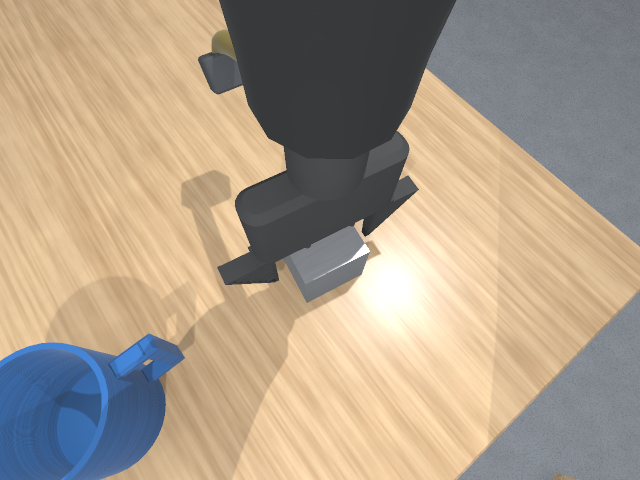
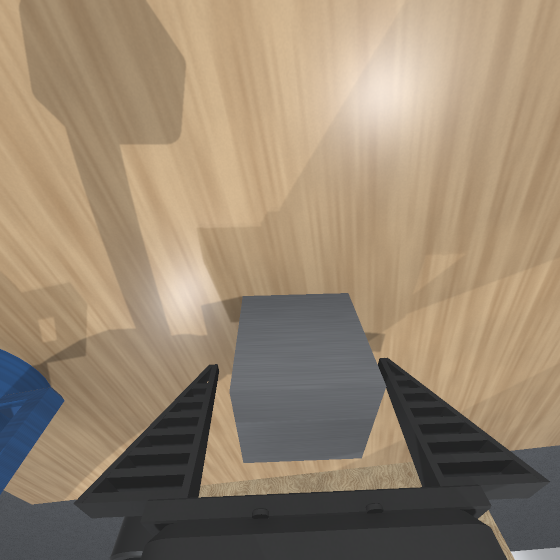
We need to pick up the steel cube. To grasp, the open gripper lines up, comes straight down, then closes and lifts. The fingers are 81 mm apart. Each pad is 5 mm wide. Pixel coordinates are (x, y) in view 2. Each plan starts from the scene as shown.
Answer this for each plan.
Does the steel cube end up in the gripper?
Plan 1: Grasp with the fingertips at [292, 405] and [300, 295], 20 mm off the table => Yes
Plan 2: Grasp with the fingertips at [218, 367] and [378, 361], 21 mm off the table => Yes
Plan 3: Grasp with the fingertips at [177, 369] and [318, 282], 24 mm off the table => No
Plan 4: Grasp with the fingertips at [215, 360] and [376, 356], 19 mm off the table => Yes
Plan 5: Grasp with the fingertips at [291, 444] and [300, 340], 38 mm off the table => Yes
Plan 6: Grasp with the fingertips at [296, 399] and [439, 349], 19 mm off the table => No
